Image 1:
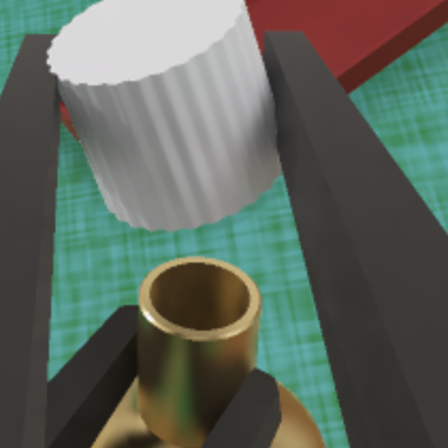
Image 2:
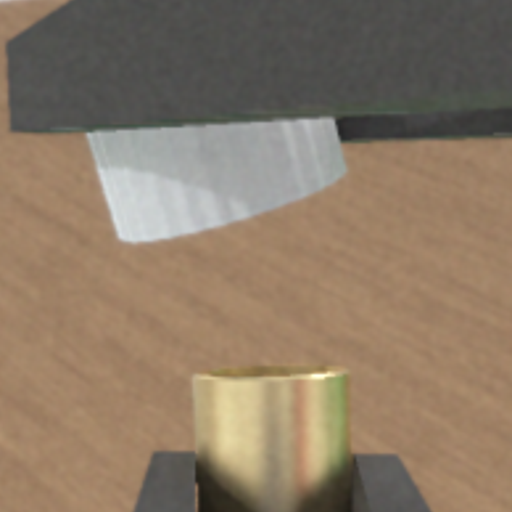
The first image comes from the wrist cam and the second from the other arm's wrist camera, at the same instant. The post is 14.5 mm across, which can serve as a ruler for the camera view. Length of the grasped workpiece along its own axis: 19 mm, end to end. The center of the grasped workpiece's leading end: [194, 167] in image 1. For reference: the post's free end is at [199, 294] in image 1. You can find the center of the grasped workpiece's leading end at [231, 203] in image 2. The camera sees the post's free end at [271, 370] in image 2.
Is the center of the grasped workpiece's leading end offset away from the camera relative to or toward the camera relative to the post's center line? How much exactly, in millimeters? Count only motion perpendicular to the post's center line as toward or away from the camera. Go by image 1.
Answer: 4.0 mm away
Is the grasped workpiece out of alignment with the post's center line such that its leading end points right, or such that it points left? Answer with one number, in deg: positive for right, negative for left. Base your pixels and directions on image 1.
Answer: 18
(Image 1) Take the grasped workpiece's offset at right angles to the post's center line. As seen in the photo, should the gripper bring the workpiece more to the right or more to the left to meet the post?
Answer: It should bring it more to the right.
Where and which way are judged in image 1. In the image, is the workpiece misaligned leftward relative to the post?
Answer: Yes
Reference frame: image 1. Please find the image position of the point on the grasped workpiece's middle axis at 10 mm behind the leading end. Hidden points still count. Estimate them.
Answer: [168, 96]
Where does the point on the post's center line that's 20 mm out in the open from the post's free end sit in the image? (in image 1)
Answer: [206, 153]
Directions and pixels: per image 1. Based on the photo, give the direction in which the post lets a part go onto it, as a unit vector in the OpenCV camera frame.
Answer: [0.02, 0.88, 0.48]
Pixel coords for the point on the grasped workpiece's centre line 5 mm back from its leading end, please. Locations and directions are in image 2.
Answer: [216, 150]
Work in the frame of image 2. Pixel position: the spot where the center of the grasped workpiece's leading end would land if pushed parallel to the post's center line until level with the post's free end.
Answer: [236, 369]
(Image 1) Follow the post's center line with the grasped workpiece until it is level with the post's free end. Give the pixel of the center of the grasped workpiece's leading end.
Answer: [189, 272]
